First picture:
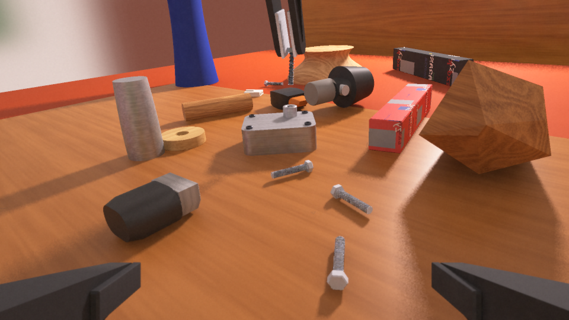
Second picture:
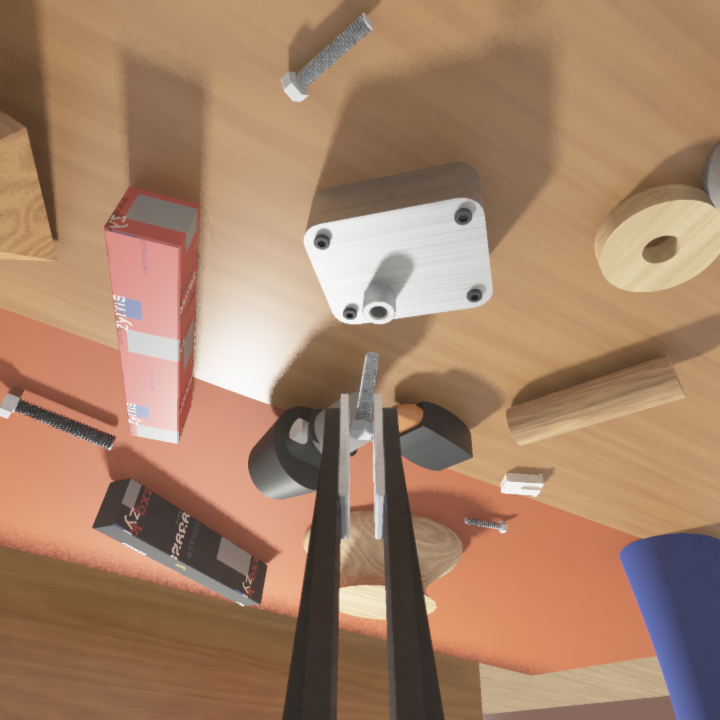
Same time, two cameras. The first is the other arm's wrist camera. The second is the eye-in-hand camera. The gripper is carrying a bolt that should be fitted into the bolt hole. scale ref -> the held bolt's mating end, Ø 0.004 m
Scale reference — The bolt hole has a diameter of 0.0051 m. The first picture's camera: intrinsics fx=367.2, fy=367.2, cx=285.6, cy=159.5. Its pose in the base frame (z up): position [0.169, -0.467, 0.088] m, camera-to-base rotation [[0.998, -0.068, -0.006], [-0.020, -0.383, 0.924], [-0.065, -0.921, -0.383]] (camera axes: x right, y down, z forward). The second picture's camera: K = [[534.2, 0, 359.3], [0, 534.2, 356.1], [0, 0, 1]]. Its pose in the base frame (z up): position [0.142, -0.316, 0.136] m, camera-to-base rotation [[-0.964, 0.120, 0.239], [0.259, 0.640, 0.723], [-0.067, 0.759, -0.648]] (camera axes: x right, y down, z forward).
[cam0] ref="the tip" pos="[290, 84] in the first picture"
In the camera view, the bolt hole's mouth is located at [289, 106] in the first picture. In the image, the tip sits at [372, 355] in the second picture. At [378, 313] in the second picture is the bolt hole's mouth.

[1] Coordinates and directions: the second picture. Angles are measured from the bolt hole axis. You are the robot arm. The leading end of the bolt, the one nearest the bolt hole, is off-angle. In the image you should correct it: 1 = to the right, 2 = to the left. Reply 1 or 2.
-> 2

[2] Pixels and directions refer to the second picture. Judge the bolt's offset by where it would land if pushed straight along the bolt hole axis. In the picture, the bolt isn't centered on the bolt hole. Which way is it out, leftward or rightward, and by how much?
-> Leftward, 1 mm

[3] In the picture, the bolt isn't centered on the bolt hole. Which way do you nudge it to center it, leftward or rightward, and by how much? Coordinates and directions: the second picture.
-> Rightward, 1 mm
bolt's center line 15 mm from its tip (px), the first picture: [291, 62]

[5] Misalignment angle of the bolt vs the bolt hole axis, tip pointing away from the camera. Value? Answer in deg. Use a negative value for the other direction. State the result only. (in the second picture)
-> -6

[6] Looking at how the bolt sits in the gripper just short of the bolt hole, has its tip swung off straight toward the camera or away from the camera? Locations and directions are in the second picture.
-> Its tip has swung 6° toward the camera.
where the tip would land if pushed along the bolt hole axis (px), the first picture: [291, 105]
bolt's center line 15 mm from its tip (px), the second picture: [365, 401]

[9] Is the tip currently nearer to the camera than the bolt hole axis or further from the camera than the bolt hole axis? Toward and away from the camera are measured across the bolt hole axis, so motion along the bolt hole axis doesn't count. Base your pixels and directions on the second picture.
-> further
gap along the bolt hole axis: 15 mm
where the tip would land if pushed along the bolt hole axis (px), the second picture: [375, 318]
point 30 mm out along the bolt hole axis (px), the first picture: [287, 63]

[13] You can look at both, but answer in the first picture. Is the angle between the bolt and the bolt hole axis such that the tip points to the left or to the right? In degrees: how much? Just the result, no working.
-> 6° left
